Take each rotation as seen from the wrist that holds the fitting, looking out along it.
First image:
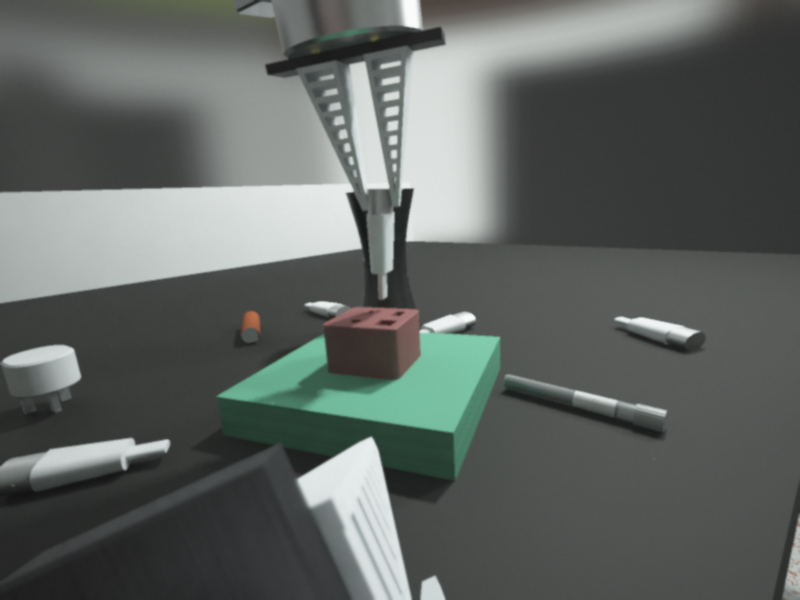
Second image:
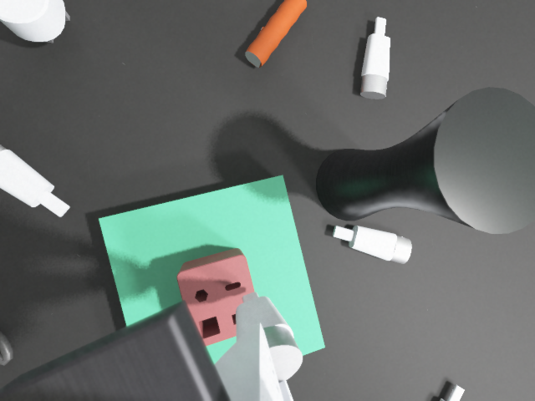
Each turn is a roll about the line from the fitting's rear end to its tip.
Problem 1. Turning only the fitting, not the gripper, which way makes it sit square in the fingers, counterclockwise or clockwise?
counterclockwise
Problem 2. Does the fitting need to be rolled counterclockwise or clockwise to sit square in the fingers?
counterclockwise
